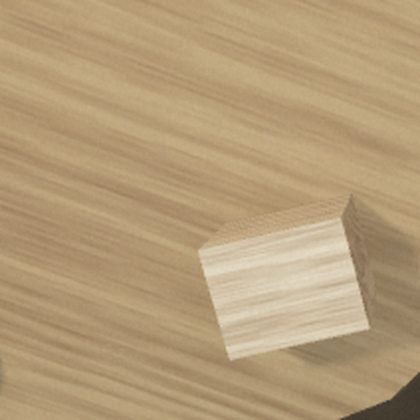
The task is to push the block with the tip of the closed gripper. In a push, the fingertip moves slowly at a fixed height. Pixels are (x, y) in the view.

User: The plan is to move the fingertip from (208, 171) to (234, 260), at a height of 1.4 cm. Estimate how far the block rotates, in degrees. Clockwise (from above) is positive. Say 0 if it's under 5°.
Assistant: -34
